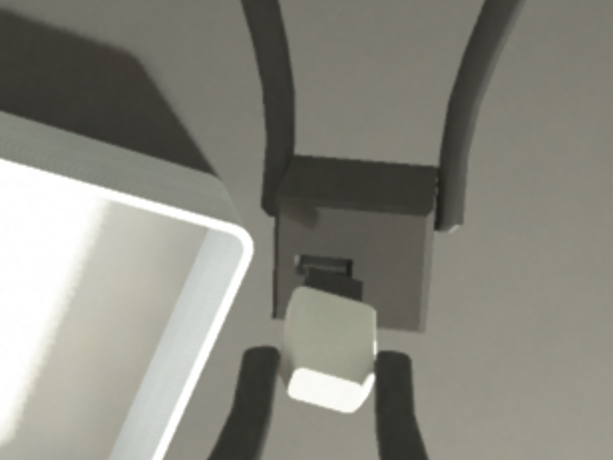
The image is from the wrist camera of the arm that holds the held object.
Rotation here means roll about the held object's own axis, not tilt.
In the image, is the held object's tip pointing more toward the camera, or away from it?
away
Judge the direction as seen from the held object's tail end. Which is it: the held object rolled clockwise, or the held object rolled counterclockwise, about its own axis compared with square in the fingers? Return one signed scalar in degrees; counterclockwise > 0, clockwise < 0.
-15.8
